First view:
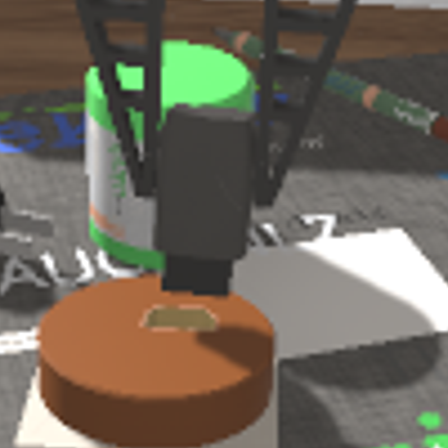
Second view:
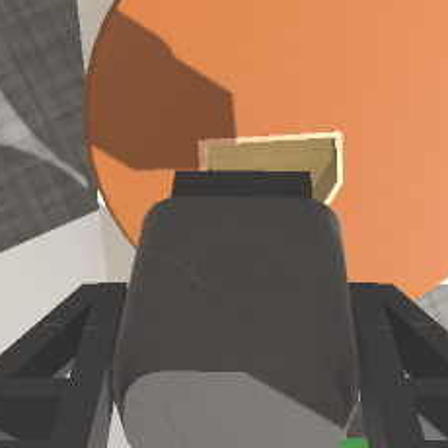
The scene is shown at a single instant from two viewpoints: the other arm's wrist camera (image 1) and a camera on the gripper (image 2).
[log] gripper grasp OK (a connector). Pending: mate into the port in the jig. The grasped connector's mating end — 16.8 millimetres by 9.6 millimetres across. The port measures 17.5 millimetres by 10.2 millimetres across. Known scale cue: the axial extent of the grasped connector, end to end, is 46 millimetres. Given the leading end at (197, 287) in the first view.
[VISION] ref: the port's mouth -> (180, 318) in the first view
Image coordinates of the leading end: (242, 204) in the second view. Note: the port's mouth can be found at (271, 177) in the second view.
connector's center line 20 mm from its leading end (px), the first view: (202, 212)
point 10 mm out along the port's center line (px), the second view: (273, 202)
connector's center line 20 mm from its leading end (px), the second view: (239, 282)
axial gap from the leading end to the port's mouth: 8.9 mm
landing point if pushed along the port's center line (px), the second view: (242, 182)
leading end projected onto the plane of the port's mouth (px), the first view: (195, 318)

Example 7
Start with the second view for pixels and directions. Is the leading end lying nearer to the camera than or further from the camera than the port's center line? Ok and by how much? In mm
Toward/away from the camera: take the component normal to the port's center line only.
0.5 mm further

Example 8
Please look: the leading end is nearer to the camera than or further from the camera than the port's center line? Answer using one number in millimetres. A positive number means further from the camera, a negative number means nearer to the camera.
0.5

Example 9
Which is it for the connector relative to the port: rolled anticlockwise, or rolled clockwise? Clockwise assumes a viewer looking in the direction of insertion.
clockwise

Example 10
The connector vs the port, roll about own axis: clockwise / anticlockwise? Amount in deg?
4° clockwise

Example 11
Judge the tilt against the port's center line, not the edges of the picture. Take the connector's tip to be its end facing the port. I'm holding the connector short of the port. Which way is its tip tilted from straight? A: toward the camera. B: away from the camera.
A

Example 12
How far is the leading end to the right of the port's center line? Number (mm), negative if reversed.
-3.9

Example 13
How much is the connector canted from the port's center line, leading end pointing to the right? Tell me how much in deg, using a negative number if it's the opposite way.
1
